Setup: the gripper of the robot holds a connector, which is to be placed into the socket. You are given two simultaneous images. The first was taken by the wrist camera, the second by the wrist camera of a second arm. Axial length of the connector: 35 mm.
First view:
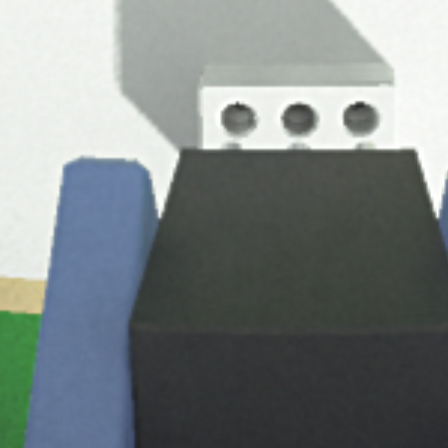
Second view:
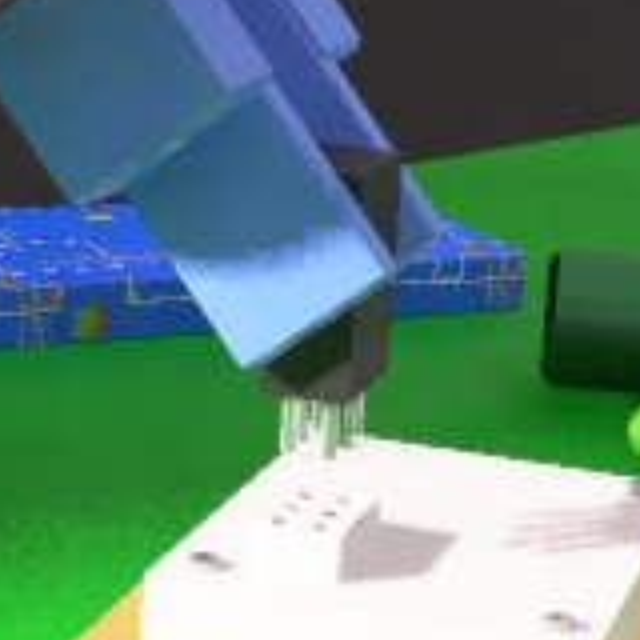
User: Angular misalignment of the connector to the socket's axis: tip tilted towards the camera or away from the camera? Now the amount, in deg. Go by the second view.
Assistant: 0°
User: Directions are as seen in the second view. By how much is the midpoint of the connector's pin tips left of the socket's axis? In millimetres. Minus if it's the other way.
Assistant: 0.0
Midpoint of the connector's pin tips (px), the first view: [298, 183]
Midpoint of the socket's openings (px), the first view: [298, 147]
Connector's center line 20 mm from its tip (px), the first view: [298, 294]
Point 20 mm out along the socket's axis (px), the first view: [298, 239]
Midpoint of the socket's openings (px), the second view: [317, 510]
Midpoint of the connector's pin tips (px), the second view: [321, 441]
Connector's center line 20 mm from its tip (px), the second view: [330, 282]
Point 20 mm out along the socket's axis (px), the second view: [326, 353]
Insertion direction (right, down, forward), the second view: [-0.06, 0.97, 0.24]
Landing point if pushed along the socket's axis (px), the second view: [317, 510]
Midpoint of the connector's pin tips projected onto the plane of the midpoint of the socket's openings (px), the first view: [298, 147]
